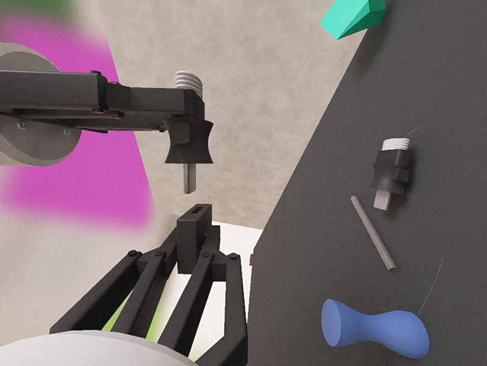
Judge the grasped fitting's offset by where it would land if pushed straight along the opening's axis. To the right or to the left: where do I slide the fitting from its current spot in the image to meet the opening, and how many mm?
To the right, 4.7 mm
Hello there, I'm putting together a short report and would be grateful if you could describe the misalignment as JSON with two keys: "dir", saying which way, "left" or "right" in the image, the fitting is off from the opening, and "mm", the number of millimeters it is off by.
{"dir": "left", "mm": 4.7}
